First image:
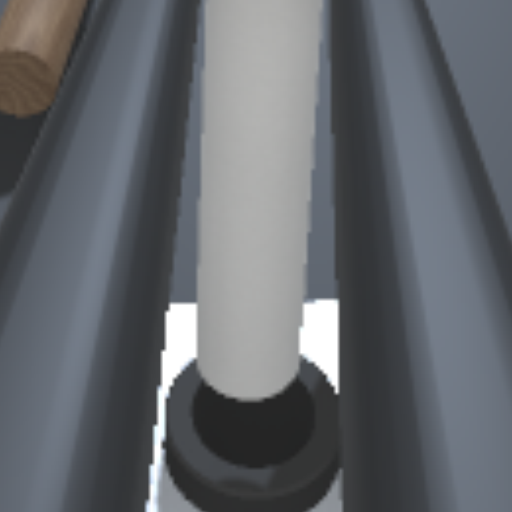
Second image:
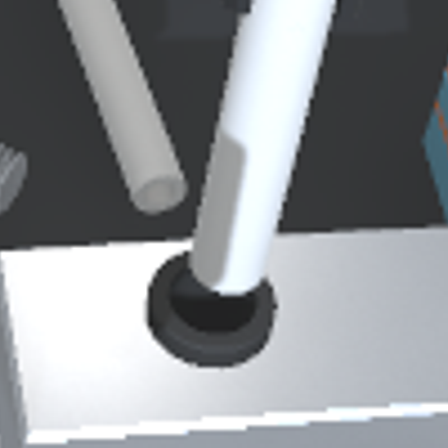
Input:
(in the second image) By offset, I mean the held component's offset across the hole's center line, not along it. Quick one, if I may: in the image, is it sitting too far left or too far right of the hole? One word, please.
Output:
right
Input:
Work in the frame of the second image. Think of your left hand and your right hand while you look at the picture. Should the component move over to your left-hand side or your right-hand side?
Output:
It should move over to the left-hand side.
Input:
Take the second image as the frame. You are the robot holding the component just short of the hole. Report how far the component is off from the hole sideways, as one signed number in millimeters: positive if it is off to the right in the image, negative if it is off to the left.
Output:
+0.8 mm
